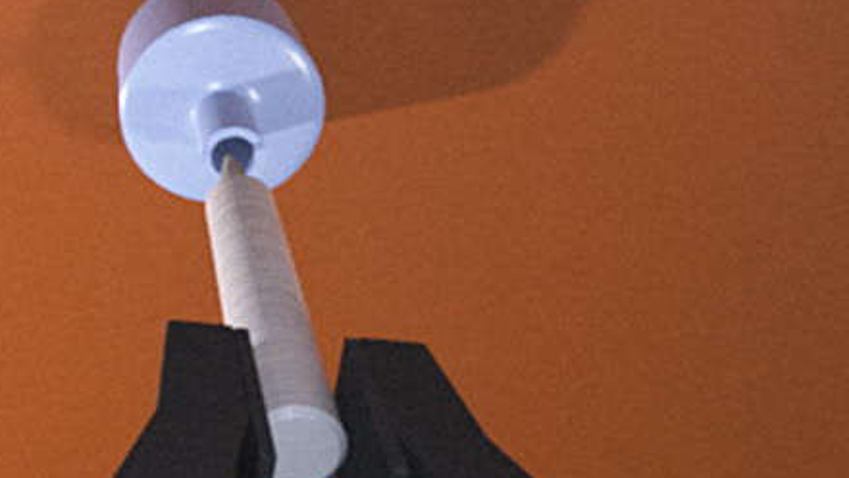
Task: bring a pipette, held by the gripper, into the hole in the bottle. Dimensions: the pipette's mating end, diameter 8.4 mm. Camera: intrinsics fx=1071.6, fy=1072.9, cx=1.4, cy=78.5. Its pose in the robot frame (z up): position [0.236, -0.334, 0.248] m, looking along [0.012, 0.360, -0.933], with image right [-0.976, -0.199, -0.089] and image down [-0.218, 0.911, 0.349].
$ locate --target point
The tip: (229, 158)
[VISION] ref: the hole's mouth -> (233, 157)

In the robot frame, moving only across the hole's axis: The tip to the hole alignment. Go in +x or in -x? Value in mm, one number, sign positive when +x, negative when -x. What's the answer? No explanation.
-1
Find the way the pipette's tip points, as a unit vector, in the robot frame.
[-0.01, 0.00, -1.00]
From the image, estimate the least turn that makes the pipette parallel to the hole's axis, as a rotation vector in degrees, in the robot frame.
[0, -1, 0]
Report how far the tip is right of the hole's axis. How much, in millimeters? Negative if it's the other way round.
-1
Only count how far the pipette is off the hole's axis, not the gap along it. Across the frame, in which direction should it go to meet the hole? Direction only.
right
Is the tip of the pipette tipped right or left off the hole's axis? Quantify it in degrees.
1° right
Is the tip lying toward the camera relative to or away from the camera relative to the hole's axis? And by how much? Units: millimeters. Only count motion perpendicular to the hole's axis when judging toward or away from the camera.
1 mm toward
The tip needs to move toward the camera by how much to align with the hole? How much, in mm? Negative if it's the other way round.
-1
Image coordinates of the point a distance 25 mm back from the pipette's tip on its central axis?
(243, 219)
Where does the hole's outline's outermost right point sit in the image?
(256, 151)
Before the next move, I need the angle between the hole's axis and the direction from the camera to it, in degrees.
25
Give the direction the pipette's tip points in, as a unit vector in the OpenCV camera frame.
[0.10, -0.35, 0.93]
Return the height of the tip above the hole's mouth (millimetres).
3
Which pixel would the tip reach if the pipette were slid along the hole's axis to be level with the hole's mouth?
(227, 152)
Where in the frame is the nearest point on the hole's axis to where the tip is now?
(235, 162)
